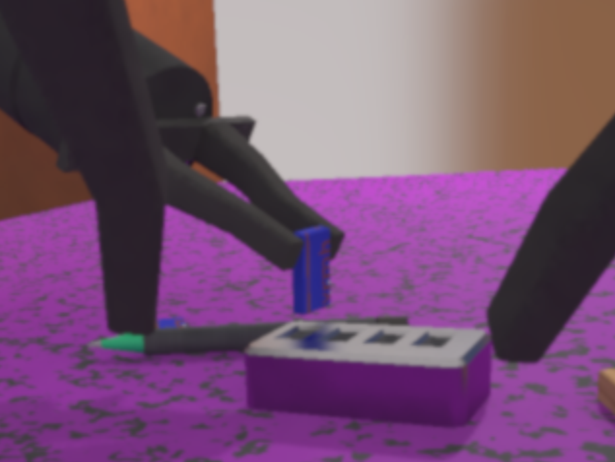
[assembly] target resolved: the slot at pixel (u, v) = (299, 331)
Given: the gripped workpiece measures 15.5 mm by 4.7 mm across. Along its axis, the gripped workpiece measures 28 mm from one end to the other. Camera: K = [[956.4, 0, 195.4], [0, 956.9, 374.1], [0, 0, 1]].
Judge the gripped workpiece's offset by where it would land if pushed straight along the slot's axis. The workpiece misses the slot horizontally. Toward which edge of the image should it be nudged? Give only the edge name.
left
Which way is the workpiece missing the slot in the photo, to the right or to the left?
It's missing it to the right.
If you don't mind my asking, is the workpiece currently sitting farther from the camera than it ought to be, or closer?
farther
